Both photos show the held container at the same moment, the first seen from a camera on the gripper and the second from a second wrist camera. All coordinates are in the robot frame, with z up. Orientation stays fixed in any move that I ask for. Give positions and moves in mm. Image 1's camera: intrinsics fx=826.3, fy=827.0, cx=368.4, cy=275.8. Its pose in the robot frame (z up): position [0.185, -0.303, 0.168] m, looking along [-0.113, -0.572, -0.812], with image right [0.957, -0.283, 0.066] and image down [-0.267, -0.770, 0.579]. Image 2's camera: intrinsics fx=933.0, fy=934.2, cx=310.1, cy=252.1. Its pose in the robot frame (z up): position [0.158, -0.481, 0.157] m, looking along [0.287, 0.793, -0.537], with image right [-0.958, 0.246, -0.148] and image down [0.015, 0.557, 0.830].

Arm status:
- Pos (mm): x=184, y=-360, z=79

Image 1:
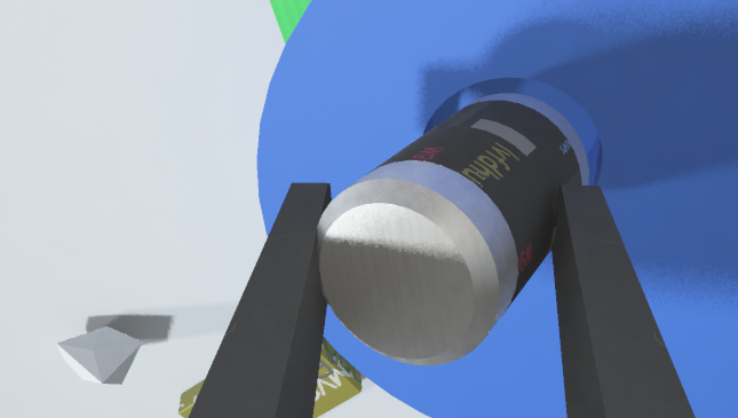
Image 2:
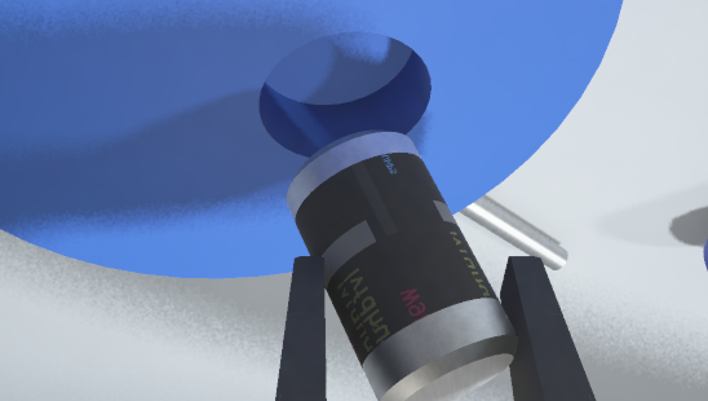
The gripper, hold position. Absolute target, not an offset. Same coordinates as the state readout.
x=184, y=-360, z=79
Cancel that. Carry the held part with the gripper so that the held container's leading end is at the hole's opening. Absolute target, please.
x=184, y=-365, z=69
